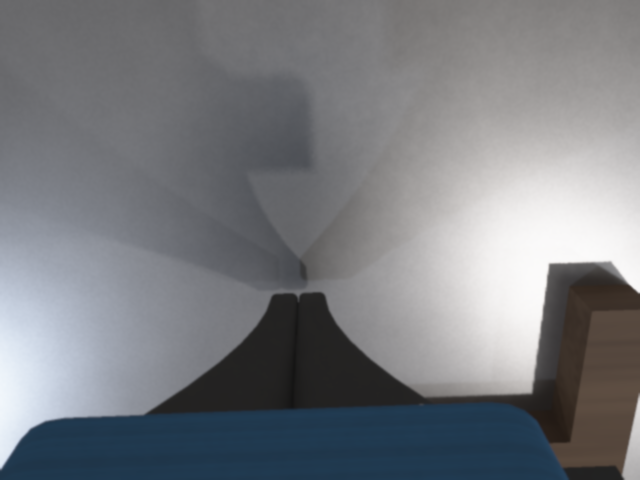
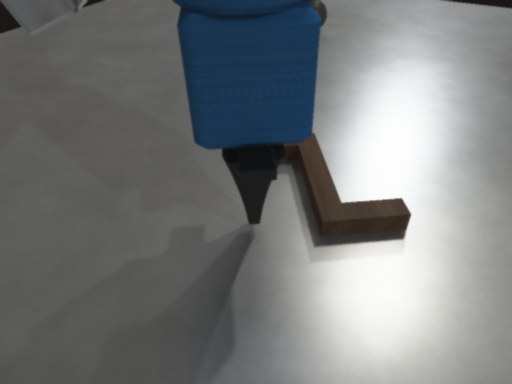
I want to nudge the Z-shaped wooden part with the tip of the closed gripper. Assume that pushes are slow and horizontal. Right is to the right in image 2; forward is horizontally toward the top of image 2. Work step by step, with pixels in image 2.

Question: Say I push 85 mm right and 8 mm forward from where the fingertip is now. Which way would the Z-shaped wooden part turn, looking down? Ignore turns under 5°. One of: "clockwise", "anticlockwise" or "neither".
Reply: Center of mass: [317, 178]
Path: [253, 218] to [383, 207]
Looking along the push, its line passes 36 mm right of the center of mass.
Pushing on the right turns it counterclockwise.
Answer: anticlockwise
